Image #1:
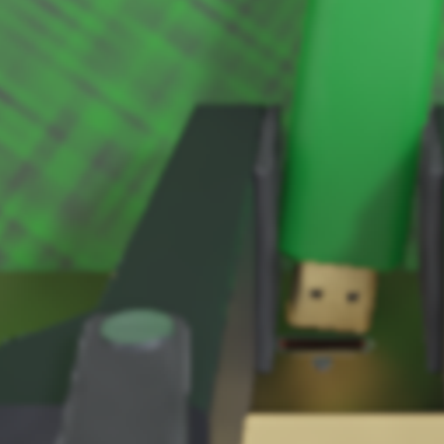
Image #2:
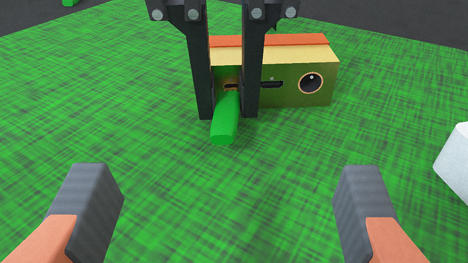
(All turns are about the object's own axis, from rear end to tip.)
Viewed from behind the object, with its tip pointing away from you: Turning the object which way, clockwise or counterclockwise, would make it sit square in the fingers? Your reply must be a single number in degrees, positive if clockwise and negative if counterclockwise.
9

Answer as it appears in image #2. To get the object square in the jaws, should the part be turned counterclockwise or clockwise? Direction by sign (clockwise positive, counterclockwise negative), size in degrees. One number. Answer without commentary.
9

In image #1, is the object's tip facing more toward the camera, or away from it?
away
